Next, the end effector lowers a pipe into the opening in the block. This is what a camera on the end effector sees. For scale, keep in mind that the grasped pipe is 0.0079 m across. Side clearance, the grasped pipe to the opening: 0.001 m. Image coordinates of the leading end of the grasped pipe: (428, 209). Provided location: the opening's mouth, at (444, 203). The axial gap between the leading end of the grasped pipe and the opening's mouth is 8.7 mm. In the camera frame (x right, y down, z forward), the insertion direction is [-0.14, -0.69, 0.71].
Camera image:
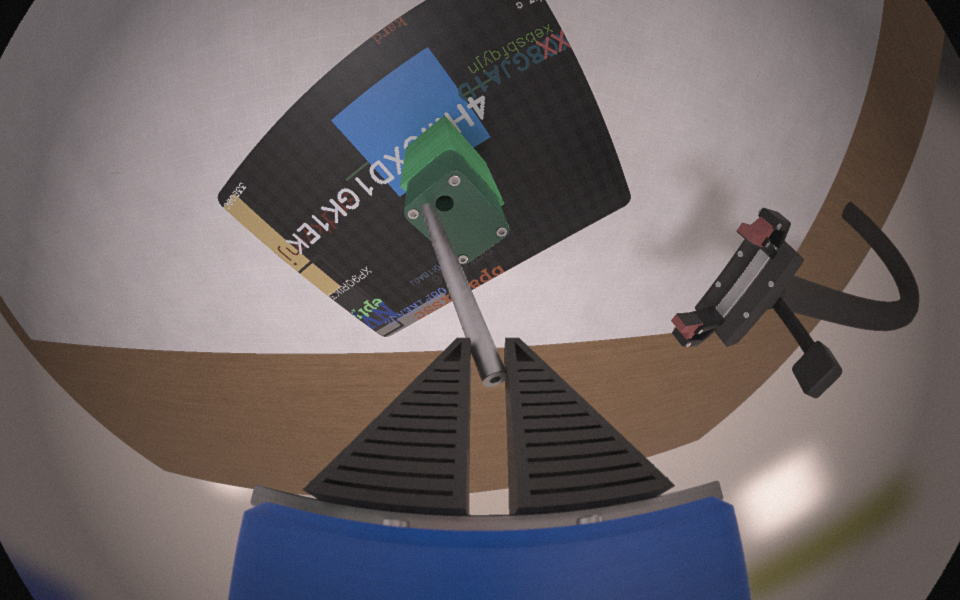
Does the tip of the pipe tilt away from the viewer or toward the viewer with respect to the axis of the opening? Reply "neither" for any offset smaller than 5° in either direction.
neither

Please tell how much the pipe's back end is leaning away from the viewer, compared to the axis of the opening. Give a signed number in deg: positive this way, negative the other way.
1

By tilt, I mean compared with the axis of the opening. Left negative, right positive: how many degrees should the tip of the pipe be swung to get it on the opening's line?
9°

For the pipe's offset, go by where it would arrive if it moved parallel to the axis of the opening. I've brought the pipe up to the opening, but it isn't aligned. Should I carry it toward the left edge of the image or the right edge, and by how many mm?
The right edge, 8.5 mm

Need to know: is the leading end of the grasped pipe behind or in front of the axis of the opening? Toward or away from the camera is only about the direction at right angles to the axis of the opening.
in front

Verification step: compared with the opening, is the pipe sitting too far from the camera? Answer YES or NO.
NO

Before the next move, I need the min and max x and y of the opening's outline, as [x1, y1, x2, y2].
[435, 195, 453, 211]

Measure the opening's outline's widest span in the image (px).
19 px

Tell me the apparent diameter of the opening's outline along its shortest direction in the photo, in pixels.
16 px

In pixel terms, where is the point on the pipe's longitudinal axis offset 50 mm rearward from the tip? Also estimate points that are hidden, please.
(452, 270)

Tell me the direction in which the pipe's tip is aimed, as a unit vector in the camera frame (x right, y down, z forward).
[-0.30, -0.68, 0.67]

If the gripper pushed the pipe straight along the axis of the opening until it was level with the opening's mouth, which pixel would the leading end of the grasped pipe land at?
(428, 201)

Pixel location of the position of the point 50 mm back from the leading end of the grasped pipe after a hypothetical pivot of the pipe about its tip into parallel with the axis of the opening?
(431, 271)
